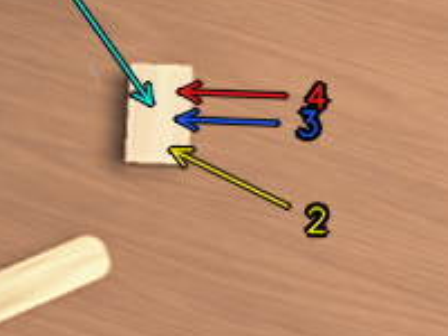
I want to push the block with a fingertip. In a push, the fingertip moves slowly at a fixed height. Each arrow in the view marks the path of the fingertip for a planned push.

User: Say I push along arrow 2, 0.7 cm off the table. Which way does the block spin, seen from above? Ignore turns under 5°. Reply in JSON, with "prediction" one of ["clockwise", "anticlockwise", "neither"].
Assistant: {"prediction": "clockwise"}
